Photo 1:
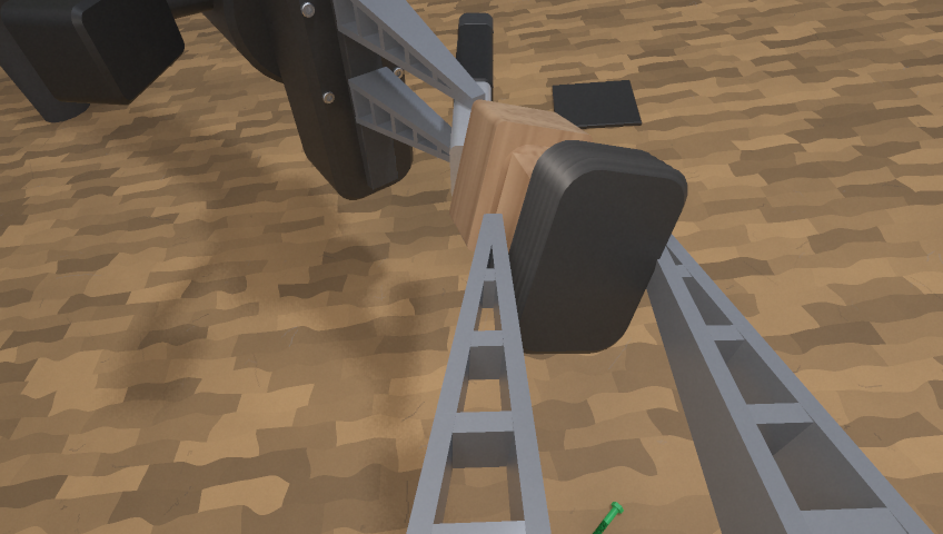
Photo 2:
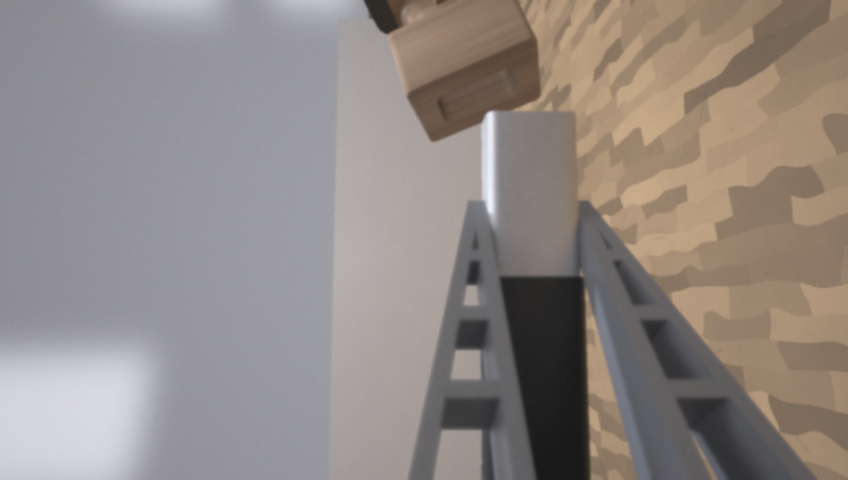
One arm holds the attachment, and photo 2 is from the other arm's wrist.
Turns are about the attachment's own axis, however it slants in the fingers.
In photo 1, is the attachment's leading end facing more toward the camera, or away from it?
Away

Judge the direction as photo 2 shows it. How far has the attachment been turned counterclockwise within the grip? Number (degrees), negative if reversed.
12

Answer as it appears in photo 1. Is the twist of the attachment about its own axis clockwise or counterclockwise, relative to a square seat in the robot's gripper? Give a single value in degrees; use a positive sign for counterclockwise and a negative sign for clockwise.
-12

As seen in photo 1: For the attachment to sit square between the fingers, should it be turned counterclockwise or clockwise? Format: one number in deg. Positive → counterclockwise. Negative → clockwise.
12

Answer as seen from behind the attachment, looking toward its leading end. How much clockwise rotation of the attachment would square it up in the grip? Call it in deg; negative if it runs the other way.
-12
